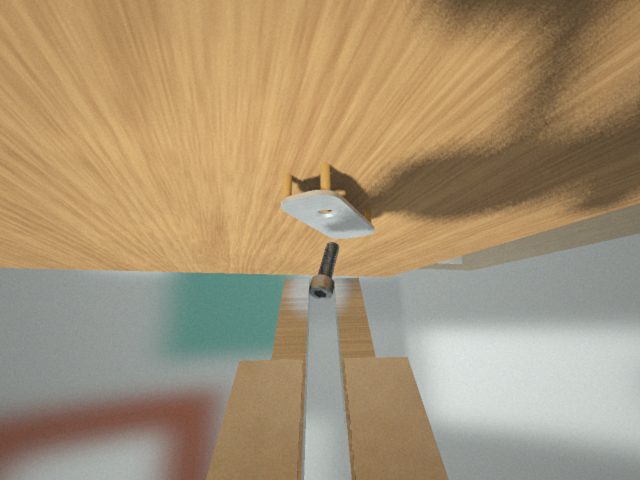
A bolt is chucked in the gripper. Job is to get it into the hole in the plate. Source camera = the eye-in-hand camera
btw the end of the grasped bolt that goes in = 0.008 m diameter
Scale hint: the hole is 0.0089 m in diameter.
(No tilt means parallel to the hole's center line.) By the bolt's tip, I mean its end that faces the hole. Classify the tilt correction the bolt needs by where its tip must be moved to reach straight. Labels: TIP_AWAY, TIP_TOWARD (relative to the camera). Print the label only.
TIP_TOWARD

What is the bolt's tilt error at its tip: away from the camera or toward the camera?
The tip is off by 28.2° away from the camera.

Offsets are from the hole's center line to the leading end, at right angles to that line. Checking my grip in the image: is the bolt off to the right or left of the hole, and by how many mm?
Right, 3 mm

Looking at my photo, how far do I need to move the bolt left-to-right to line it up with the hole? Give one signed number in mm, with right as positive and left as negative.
-3 mm

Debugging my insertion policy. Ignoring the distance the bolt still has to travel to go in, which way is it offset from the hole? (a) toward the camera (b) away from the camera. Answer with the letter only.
b

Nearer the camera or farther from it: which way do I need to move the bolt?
Nearer the camera.

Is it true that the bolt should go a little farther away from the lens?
No

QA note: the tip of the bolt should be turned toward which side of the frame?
Left
